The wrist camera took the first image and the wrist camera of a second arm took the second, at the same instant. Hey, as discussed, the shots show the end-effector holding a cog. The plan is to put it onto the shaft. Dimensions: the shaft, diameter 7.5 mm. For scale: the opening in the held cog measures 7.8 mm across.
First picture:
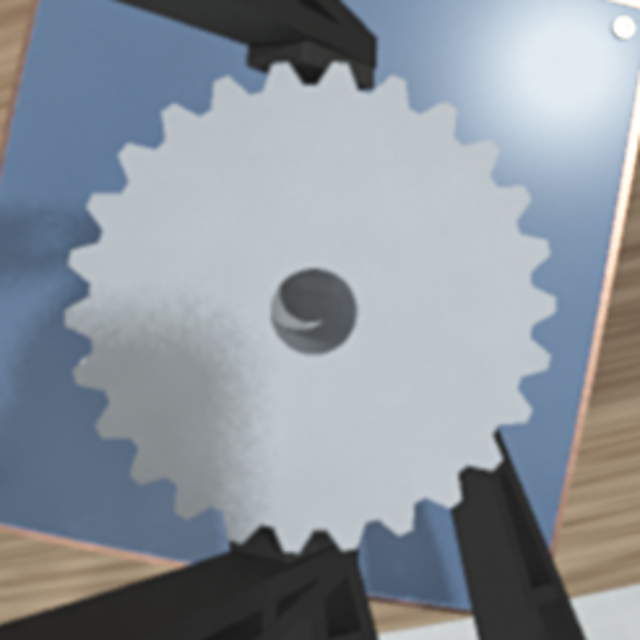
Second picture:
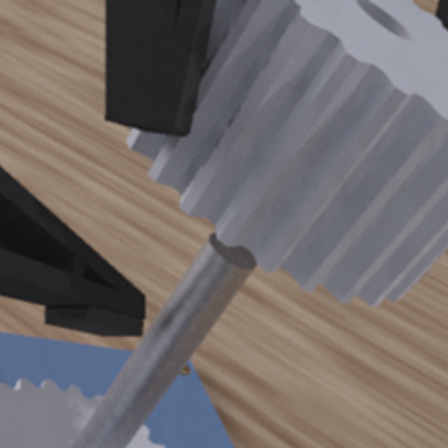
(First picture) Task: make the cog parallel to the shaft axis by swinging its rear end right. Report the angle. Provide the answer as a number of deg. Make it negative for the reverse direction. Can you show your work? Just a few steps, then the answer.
Leading end at x=299, y=294
20 mm back along its center line: x=312, y=310
If it were straight, that would be at x=301, y=302
The difference has a component of 10.5 px right
At about 11.1 px/mm, that's 10.5 / 11.1 = 0.9 mm
Its rear end leans asin(0.9 / 20) = 3° that way, so its leading end points left
Final answer: -3
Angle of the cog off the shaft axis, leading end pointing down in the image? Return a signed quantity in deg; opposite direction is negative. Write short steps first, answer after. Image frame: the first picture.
Leading end at x=299, y=294
20 mm back along its center line: x=312, y=310
If it were straight, that would be at x=301, y=302
The difference has a component of 7.9 px down in the image
At about 11.11 px/mm, that's 7.9 / 11.11 = 0.7 mm
Its rear end leans asin(0.7 / 20) = 2° that way, so its leading end points up in the image
Final answer: -2
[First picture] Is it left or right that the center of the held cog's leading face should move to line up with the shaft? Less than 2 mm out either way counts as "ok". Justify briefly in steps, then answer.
Leading end at x=299, y=294, shaft at x=310, y=291
Gap along the axis ≈ 10.5 mm
Pushed straight on, it lands at x=298, y=290
Its miss has a component of 11.9 px left
Scale that way ≈ 8.45 px/mm
Offset = 11.9 / 8.45 = 1.4 mm
Final answer: ok
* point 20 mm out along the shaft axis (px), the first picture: x=314, y=298
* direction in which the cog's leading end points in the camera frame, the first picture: [-0.15, -0.06, 0.99]
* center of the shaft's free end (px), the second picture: x=233, y=250
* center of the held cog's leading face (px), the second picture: x=271, y=178
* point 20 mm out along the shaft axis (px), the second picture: x=322, y=119
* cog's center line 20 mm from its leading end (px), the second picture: x=372, y=34
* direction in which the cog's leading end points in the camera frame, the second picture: [-0.48, 0.62, 0.62]
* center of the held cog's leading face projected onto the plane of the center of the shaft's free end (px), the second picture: x=227, y=243
